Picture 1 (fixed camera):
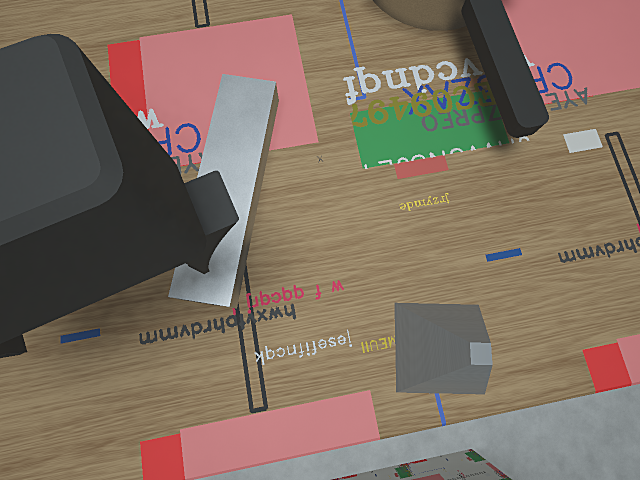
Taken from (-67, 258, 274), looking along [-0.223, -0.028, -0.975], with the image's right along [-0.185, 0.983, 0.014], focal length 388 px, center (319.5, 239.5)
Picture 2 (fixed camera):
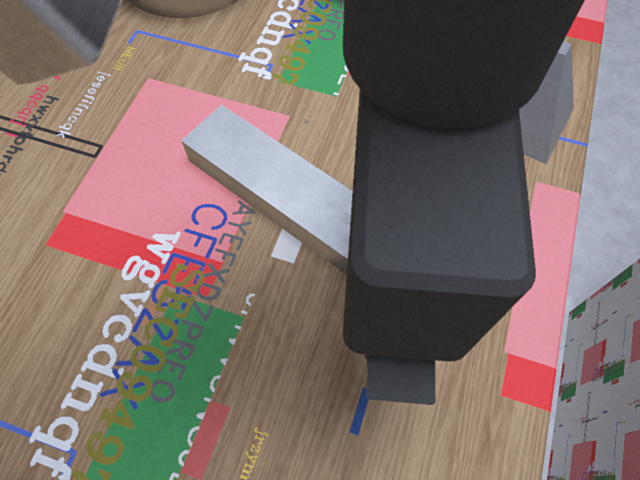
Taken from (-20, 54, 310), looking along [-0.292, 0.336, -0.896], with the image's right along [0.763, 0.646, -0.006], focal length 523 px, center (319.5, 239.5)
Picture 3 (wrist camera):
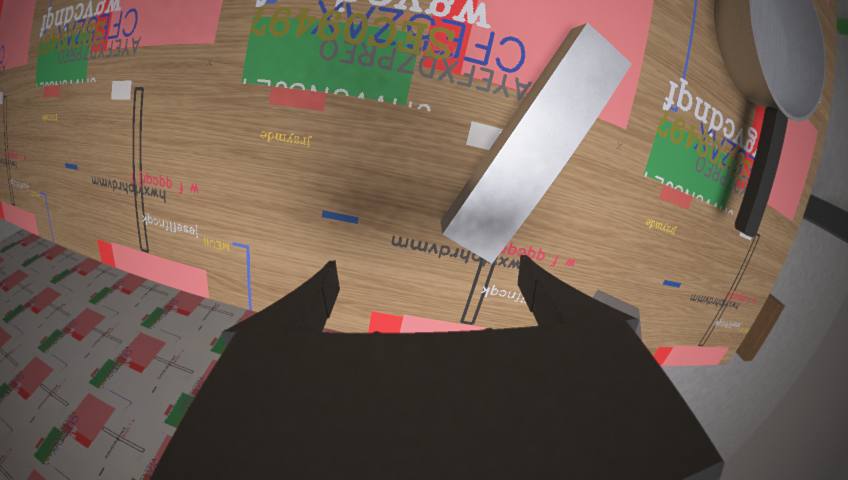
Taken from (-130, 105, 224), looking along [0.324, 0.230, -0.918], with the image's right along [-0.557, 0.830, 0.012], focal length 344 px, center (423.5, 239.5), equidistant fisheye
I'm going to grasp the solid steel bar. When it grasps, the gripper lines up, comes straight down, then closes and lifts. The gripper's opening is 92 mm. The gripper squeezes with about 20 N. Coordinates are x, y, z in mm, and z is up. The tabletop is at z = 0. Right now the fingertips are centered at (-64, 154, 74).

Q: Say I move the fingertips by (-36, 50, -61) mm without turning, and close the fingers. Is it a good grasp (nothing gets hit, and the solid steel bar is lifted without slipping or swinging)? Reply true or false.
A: false

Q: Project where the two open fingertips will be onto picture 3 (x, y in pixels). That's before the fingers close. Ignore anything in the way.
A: (450, 226) and (578, 223)

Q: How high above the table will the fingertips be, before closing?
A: 13 mm
